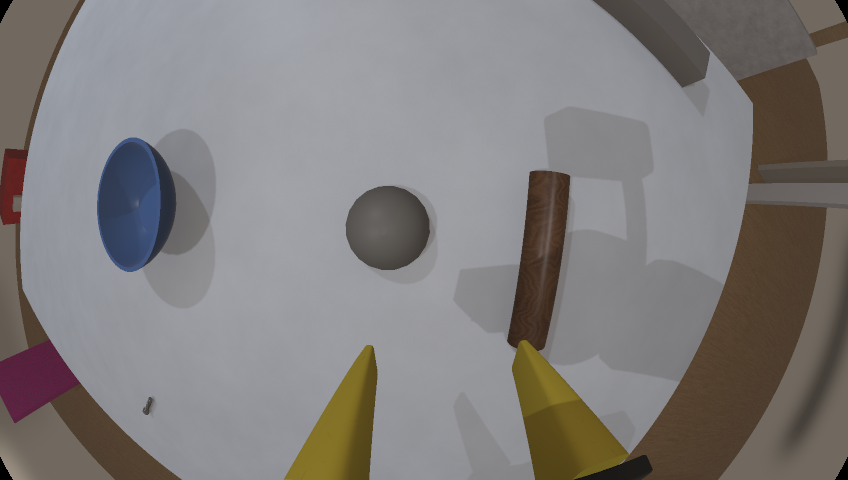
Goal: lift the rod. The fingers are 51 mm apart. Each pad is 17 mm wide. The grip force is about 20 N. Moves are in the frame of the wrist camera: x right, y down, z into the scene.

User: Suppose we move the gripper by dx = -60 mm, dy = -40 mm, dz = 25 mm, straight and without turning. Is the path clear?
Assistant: Yes.

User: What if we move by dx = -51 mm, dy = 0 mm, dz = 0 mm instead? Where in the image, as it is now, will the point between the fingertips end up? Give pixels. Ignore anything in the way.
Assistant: [309, 353]

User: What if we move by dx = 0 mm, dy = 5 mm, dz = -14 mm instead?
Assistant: [449, 390]

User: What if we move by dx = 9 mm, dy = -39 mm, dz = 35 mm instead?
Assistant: [460, 248]

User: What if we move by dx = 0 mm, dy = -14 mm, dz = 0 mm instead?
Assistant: [447, 324]
